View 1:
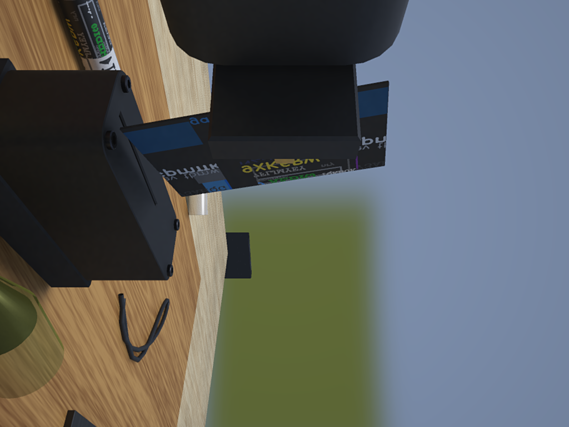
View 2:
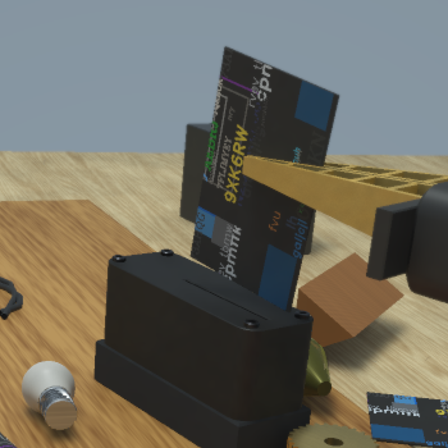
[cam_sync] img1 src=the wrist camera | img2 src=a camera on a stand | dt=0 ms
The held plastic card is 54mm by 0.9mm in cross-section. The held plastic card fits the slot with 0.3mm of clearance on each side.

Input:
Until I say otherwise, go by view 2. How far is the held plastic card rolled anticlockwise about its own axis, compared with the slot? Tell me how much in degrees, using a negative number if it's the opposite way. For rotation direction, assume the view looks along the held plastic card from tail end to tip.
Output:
+10.7
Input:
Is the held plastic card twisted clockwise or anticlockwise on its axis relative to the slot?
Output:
anticlockwise
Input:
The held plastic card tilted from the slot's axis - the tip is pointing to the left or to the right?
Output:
left
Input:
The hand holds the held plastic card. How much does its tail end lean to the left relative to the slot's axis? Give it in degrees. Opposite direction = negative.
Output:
-4.5
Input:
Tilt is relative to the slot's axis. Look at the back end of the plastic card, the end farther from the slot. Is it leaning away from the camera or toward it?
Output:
Toward it
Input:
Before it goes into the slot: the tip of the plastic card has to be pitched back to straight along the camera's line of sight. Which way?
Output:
Toward the lens
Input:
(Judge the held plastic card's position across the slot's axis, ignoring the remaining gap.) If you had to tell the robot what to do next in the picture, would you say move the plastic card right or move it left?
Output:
I'd say move it left.
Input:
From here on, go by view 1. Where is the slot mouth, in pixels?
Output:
[140, 165]
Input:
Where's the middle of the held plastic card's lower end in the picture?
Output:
[154, 167]
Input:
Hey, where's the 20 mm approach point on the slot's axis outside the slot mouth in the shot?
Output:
[192, 165]
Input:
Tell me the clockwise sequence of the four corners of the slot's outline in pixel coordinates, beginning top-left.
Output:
[121, 114], [156, 203], [156, 206], [120, 117]
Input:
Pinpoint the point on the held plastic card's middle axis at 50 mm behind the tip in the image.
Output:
[286, 145]
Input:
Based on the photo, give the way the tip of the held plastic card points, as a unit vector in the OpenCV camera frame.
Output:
[-0.98, 0.14, 0.13]
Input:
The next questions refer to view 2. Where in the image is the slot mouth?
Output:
[225, 298]
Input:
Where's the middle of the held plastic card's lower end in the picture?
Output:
[238, 284]
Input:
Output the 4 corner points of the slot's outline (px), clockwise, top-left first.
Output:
[184, 280], [187, 279], [268, 318], [265, 318]
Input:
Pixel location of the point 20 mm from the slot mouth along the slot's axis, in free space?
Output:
[230, 250]
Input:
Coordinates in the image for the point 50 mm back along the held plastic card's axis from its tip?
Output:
[261, 165]
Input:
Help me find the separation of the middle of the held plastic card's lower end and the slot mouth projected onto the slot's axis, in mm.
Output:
6.7 mm
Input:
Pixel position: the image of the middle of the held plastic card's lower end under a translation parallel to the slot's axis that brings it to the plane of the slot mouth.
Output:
[237, 300]
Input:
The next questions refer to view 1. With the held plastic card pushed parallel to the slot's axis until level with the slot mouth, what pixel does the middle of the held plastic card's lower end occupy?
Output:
[136, 167]
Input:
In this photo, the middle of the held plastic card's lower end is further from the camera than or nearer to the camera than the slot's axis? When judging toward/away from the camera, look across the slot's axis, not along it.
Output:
nearer
